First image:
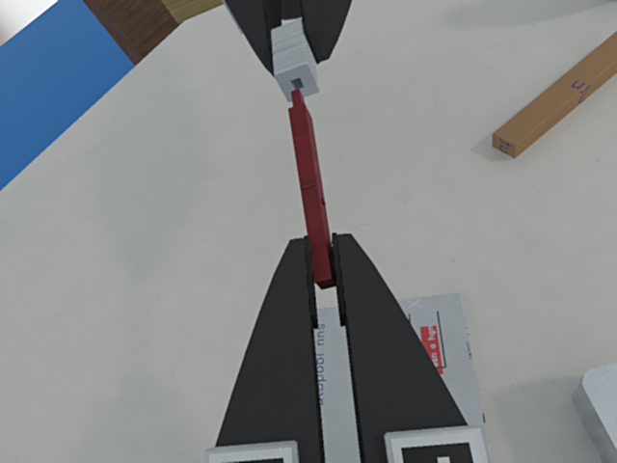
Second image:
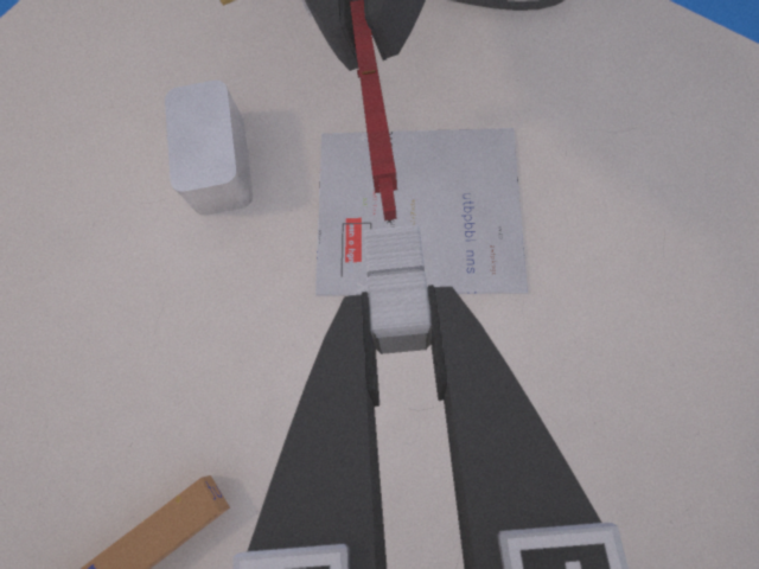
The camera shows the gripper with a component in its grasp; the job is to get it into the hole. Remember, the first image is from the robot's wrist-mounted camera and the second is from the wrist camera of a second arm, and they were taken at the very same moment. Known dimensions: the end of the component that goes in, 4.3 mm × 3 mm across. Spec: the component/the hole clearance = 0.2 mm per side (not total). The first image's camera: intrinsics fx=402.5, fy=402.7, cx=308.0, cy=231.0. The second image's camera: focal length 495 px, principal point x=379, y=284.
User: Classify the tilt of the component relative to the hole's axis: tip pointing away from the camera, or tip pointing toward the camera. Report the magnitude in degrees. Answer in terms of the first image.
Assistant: away, 3°
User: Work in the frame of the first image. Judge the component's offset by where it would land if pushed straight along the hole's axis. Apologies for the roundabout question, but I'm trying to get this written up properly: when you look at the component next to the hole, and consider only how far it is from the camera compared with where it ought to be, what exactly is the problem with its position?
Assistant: It's too close to the camera
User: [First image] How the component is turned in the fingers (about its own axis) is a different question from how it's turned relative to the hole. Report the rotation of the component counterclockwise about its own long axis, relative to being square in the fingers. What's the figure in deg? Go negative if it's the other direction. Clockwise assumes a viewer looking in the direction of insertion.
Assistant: +15
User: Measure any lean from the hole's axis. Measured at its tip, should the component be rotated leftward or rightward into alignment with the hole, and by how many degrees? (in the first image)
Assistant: Rightward, 2°
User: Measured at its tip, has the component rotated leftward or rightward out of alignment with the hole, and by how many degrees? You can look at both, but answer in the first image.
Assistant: Leftward, 2°
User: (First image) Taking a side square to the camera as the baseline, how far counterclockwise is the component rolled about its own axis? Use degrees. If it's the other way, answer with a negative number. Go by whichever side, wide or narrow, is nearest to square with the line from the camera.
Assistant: +14
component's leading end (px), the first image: x=297, y=94
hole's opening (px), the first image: x=297, y=84
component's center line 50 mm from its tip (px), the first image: x=317, y=222
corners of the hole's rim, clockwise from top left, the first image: x=290, y=80, x=299, y=77, x=304, y=87, x=295, y=90
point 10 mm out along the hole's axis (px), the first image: x=299, y=105
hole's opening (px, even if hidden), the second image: x=392, y=242
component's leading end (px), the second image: x=390, y=215
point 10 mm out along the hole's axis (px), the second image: x=389, y=206
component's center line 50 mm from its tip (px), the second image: x=365, y=56
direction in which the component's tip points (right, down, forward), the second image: [0.12, 0.91, -0.40]
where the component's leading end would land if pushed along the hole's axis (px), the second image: x=392, y=239
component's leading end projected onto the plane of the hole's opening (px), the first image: x=295, y=80
